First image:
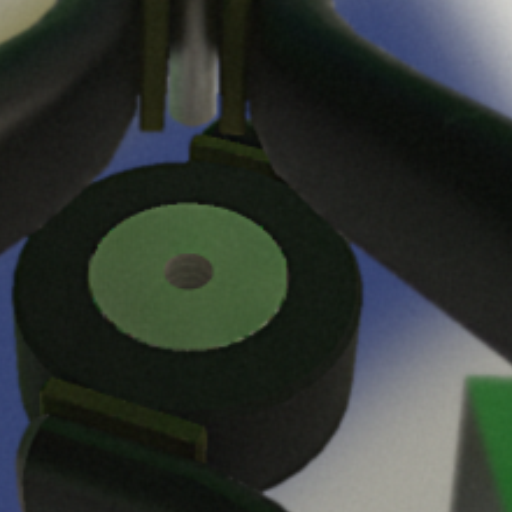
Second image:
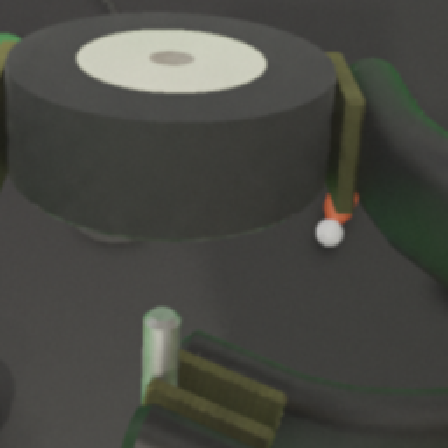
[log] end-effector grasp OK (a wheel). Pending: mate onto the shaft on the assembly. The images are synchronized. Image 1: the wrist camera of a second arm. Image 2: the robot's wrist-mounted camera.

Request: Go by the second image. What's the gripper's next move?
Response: It's lined up and straight, so slide it straight on.
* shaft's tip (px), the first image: (192, 117)
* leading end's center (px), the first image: (188, 271)
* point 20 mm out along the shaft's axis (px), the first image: (188, 261)
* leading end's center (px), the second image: (168, 164)
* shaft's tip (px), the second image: (162, 313)
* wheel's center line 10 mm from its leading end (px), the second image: (170, 88)
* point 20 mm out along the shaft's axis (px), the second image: (167, 174)
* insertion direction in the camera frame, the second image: [-0.04, 0.95, 0.30]
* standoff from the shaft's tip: 21.5 mm
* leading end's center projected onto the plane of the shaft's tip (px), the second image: (162, 313)
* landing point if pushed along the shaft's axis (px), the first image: (192, 117)
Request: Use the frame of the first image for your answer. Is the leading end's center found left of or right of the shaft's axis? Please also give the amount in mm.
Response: 0.0 mm
